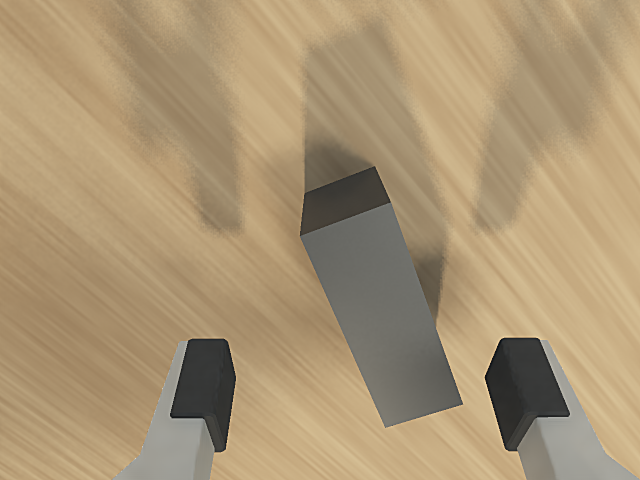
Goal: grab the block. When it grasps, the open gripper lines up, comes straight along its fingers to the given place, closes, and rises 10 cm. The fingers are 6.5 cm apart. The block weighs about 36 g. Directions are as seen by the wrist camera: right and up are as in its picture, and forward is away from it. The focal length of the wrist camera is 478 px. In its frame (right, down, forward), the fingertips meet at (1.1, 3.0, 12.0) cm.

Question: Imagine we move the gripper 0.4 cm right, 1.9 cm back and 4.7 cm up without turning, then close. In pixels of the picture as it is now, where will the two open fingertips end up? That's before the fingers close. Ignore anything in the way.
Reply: (234, 160) and (542, 158)

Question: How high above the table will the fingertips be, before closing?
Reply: 3.0 cm

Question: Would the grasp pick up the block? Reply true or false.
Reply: false
